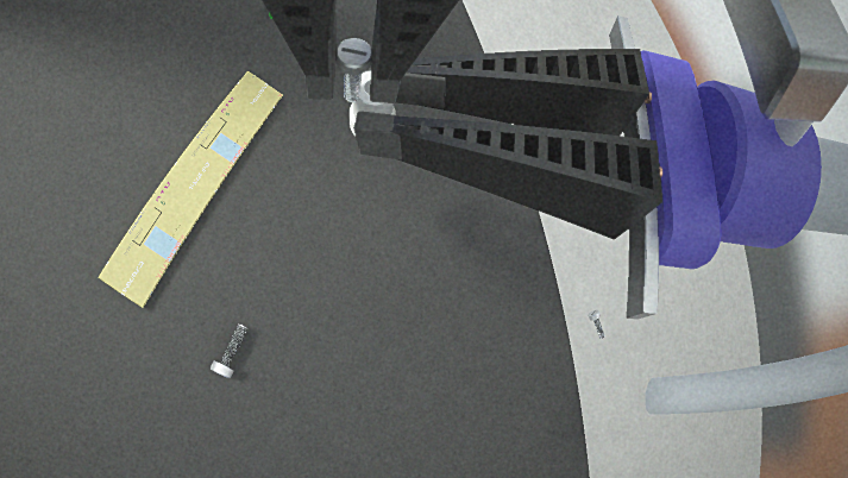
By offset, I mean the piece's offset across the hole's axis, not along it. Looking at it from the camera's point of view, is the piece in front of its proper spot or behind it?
front
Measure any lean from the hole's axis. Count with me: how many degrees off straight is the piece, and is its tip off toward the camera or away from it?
5 degrees, away from the camera.
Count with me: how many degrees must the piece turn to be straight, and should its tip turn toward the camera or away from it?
5 degrees, toward the camera.
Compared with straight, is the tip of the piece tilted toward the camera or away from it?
The tip is tilted 5° away from the camera.
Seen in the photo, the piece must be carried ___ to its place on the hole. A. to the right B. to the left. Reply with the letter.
A
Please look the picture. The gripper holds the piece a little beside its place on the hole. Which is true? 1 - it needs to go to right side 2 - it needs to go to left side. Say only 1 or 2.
1
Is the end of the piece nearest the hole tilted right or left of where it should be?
left
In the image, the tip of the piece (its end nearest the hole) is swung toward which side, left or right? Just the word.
left
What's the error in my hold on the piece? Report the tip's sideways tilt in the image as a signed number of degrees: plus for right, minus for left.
-2°
